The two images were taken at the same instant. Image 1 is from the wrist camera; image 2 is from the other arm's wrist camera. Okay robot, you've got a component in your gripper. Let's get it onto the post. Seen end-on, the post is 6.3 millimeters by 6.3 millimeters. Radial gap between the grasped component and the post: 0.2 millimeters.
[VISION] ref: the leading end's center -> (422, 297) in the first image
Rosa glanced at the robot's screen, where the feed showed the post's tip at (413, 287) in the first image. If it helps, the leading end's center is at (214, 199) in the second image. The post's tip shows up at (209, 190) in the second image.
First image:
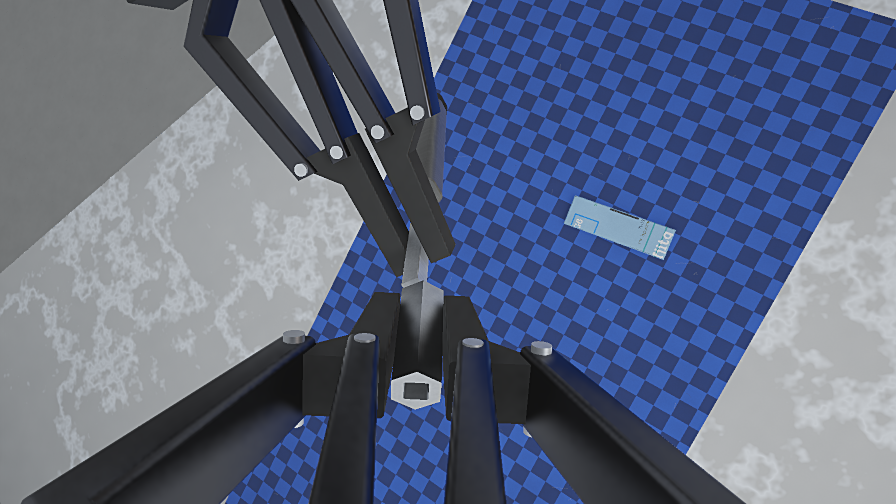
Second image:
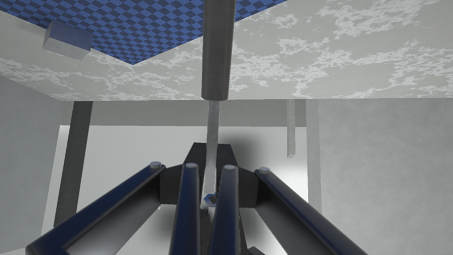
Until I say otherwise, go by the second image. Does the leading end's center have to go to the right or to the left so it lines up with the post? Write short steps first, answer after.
Leading end at (214, 199), post at (209, 190)
Gap along the axis ≈ 7.3 mm
Pushed straight on, it lands at (215, 190)
Its miss has a component of 5.9 px to the right
Scale that way ≈ 1.58 px/mm
Offset = 5.9 / 1.58 = 3.7 mm
=> left

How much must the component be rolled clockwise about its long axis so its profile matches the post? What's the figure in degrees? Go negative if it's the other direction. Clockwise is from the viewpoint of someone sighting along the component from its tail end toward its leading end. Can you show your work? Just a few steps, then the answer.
Across its leading end, its midline runs from (205, 202) to (223, 195)
Matched to the post, that would run from (204, 198) to (224, 199)
So it's rolled about 31° clockwise
=> -31

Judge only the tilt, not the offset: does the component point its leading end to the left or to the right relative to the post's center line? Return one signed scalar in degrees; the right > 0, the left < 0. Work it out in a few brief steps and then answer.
Leading end at (214, 199)
10 mm back along its center line: (214, 209)
If it were straight, that would be at (214, 210)
The difference has a component of 0.0 px to the right
At about 1.5 px/mm, that's 0.0 / 1.5 = 0.0 mm
Its tail end leans asin(0.0 / 10) = 0° that way
=> 0

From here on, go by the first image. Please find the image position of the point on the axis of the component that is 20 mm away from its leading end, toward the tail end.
(419, 343)

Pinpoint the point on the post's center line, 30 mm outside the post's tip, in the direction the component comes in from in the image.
(406, 353)

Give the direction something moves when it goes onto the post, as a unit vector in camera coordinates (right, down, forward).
[0.02, -0.57, 0.82]

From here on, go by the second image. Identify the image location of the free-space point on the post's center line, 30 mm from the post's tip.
(207, 223)

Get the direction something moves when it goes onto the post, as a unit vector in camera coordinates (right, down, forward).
[0.07, -0.87, -0.49]

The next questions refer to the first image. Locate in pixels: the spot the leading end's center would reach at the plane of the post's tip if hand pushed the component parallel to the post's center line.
(423, 283)
